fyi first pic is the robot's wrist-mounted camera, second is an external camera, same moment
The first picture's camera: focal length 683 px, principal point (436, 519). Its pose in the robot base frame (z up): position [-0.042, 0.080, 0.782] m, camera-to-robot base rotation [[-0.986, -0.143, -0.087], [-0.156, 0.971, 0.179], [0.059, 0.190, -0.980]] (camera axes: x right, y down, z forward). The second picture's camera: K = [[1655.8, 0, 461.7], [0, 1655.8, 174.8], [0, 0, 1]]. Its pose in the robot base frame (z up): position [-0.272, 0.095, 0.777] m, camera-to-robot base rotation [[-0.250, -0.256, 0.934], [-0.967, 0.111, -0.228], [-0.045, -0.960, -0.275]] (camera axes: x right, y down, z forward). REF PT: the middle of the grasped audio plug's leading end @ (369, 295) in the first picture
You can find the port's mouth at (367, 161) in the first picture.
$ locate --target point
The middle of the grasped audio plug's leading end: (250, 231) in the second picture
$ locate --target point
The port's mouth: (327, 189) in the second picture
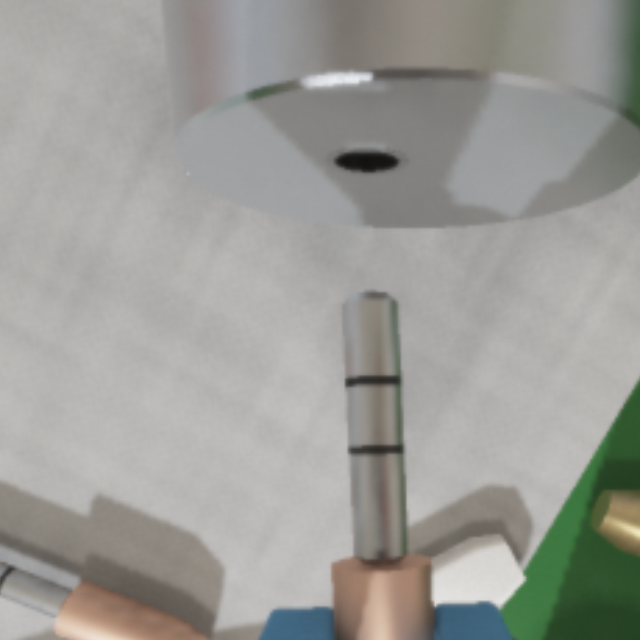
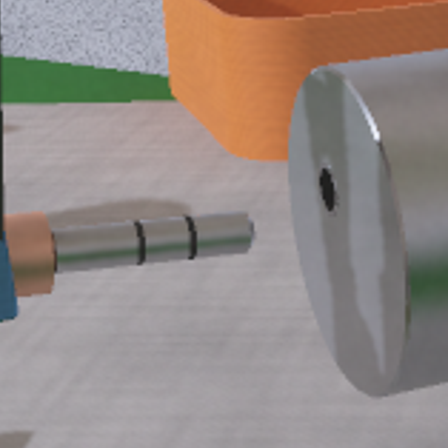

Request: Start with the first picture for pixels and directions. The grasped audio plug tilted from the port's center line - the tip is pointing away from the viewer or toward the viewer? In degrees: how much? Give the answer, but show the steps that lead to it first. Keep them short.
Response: If it were straight, the grasped audio plug would be seen about 83° from end-on
It's seen about 79° from end-on
Its rear end leans 83 - 79 = 4° toward the viewer, so its tip points away from the viewer
Answer: Away, 4°

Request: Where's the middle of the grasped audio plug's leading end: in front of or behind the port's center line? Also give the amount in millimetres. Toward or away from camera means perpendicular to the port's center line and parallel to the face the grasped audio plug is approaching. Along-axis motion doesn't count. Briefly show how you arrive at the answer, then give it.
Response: The first picture: tip at (369, 295), port at (367, 161)
The second picture: tip at (250, 231), port at (327, 189)
Let g be the gap along the axis, d the offset away from the first picture's camera, and s the offset to the right in the first picture
s ≈ -0.2 mm
In the first picture it looks 13.2 mm out along the axis: 0.96 g + 0.29 d = 13.2
In the second picture it looks 4.2 mm across the axis (down is positive): 0.95 d + 0.32 s = 4.2
Solving: g = 12.4 mm, d = 4.5 mm
Answer: Behind, 4.5 mm

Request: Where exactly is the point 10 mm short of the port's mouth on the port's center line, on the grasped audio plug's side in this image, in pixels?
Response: (370, 265)

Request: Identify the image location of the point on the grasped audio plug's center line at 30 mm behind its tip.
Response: (381, 562)

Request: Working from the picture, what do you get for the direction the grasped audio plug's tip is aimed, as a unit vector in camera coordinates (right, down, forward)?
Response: [-0.03, -0.99, -0.12]

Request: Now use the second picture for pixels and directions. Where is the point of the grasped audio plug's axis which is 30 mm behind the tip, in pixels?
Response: (45, 252)

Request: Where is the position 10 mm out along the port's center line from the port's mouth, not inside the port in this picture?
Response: (264, 200)

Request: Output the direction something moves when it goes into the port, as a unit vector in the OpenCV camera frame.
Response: [0.91, -0.15, 0.39]

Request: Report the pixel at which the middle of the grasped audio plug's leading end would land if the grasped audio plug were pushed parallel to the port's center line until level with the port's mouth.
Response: (329, 217)

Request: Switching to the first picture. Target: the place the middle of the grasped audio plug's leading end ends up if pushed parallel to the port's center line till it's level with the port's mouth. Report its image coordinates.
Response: (365, 174)

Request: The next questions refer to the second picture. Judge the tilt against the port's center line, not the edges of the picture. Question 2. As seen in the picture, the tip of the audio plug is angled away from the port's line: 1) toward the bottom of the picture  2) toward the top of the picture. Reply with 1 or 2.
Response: 1
